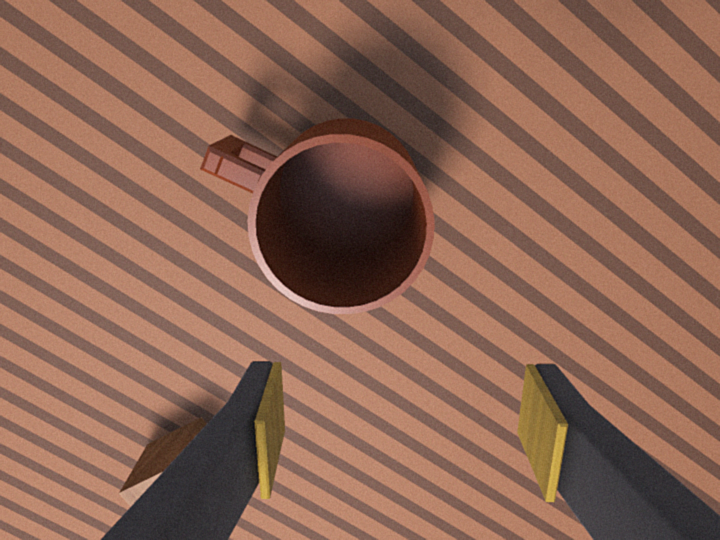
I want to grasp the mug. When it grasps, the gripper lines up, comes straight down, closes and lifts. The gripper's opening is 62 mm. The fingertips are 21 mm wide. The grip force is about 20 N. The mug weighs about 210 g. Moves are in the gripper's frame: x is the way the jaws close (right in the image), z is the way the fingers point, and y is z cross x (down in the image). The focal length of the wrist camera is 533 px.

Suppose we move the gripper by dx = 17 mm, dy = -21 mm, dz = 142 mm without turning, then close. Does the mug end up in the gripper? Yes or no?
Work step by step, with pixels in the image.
Open fingertips: (357, 195) and (482, 196)
Their height above the table: 48 mm
Way in: clear.
The fingers overlap it by 29 mm from their tips.
Width at the pads: 8 mm
Once gripped, the pads press on it about 5° from head-on.
Weight: about 210 g
Center of mass: (334, 201), 45 mm horizontally from the middle of where it's gripped
The pads can hold that.
Answer: Yes

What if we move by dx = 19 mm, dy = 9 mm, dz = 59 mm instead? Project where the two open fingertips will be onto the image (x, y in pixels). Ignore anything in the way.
(358, 326) and (525, 327)

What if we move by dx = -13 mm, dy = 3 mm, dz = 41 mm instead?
(261, 334) and (446, 335)

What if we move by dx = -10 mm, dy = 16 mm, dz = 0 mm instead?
(249, 446) and (477, 448)

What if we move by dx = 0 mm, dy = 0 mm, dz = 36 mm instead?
(299, 332) and (490, 334)

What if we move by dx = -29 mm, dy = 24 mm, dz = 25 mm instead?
(208, 414) and (402, 416)

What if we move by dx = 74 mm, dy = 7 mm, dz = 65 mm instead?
(503, 314) and (668, 316)

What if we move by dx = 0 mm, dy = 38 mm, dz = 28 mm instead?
(301, 445) and (485, 447)
